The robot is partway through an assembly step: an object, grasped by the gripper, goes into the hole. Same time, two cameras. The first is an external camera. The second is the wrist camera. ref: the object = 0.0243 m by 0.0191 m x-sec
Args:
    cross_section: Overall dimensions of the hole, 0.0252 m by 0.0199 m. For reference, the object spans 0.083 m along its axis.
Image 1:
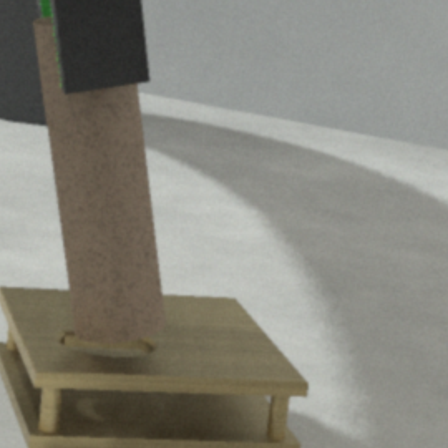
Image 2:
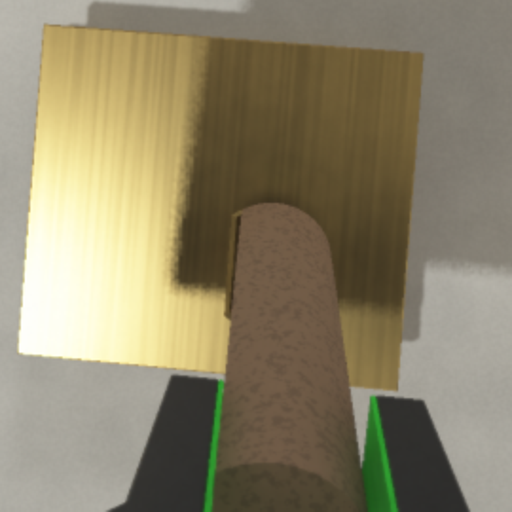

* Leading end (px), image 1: (120, 328)
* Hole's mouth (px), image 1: (107, 341)
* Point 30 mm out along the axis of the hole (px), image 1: (118, 232)
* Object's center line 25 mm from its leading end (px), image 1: (109, 238)
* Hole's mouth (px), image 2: (267, 268)
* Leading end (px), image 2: (271, 258)
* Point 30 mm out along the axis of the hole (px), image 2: (267, 304)
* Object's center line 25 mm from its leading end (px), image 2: (271, 316)
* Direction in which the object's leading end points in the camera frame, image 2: [0.07, -0.21, 0.98]
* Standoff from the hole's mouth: 4 mm
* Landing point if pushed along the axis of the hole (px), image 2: (271, 254)
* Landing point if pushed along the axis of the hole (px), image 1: (119, 342)

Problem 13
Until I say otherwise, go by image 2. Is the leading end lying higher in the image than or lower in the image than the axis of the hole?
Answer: Higher

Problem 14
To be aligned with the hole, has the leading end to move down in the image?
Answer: Yes

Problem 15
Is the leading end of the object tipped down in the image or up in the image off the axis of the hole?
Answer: Up

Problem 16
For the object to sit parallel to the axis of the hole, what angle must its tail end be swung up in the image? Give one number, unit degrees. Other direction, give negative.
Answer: 13

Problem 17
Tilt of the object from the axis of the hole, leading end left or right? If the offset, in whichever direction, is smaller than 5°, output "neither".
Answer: neither
